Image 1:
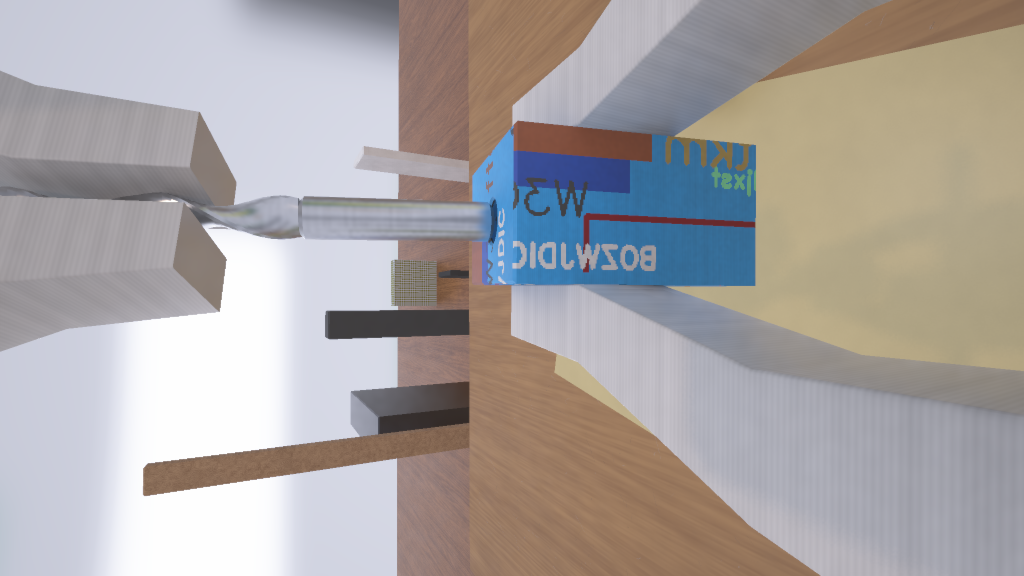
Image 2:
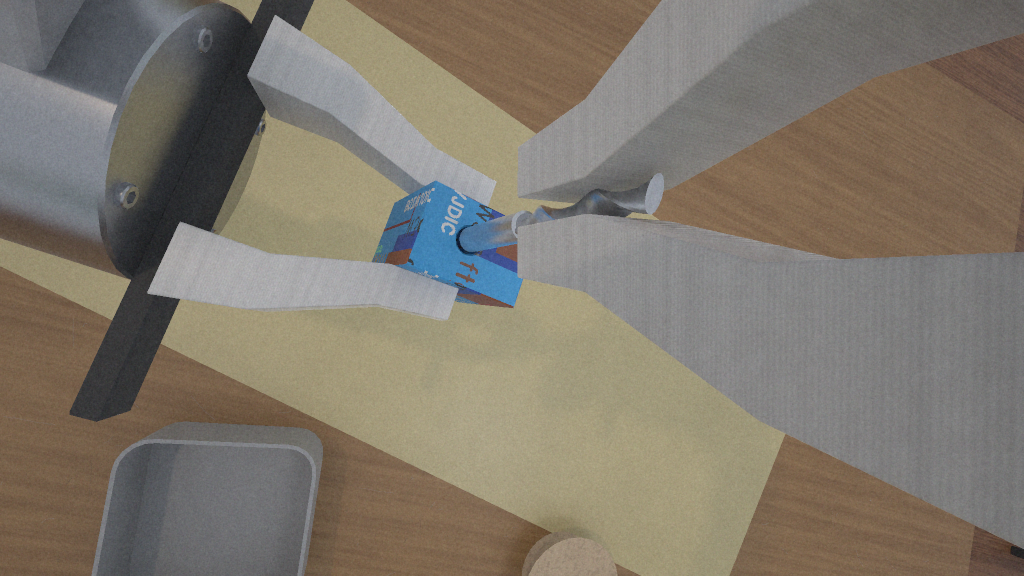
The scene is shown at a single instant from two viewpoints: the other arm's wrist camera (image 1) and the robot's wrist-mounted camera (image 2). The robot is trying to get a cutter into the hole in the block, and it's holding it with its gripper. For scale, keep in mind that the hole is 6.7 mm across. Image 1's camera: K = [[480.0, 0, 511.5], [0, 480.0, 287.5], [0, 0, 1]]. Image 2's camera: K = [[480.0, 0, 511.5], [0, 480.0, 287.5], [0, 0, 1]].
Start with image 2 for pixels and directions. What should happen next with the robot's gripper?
It's lined up and straight, so slide it straight in.
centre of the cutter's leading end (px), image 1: (490, 221)
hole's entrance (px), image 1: (492, 221)
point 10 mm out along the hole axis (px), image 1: (425, 218)
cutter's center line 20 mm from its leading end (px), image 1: (351, 218)
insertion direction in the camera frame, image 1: [0.97, 0.01, 0.26]
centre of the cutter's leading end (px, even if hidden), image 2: (470, 239)
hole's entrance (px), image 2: (469, 240)
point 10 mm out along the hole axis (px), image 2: (488, 237)
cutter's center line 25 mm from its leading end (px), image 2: (522, 226)
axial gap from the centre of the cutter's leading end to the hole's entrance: 0 mm
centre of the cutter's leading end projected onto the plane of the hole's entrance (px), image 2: (469, 239)
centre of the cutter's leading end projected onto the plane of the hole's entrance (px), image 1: (492, 221)
